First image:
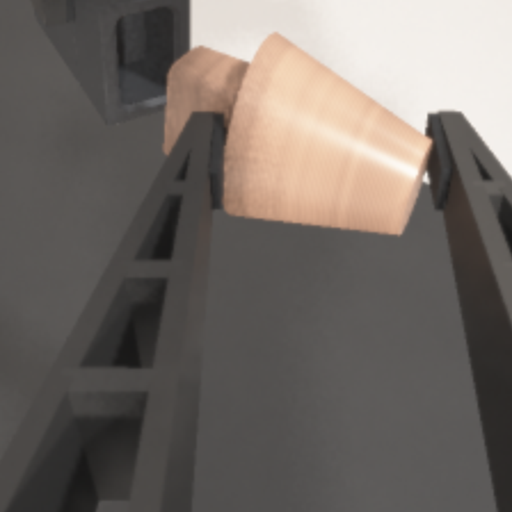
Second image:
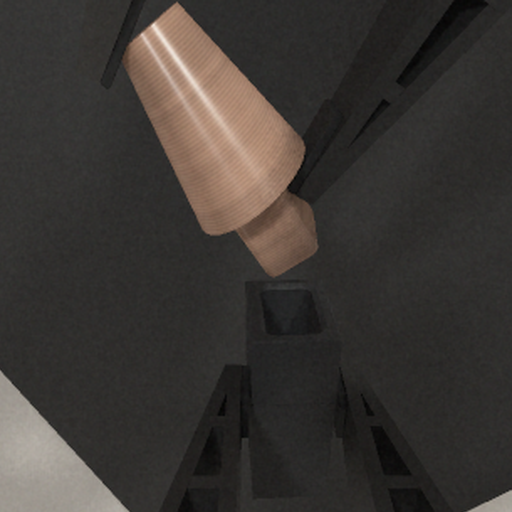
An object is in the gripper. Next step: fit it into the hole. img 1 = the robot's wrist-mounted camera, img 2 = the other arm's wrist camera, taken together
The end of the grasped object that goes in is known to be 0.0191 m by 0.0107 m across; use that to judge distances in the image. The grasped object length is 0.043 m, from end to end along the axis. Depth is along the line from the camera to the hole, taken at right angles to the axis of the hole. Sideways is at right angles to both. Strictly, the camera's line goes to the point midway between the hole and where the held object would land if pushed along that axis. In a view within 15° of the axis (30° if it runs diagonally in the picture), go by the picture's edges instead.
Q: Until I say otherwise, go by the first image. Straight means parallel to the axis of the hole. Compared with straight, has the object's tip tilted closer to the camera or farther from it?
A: Closer to the camera.
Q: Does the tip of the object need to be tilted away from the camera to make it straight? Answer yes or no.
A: yes
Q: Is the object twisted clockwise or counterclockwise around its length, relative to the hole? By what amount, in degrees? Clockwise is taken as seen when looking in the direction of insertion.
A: 5° clockwise
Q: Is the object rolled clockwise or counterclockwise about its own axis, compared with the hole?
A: clockwise
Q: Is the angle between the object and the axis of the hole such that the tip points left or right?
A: left
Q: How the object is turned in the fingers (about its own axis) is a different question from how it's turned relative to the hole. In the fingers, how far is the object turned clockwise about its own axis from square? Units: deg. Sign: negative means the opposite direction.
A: 18
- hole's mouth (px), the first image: [148, 60]
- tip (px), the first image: [181, 100]
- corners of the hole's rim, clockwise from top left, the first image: [117, 20], [176, 7], [176, 95], [122, 110]
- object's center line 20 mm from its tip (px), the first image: [284, 139]
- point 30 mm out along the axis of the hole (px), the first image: [224, 155]
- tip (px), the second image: [292, 244]
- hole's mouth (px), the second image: [290, 307]
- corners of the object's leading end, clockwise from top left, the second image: [270, 237], [313, 211], [318, 251], [270, 279]
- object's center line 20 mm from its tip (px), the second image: [233, 155]
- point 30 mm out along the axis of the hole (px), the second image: [296, 157]
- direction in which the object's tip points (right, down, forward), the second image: [0.56, 0.64, 0.53]
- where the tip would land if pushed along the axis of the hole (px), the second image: [290, 307]
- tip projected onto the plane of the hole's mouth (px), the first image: [148, 59]
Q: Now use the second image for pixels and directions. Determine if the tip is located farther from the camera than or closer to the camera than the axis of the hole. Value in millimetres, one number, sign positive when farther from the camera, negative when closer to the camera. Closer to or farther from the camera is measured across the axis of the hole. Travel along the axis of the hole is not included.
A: -0.1
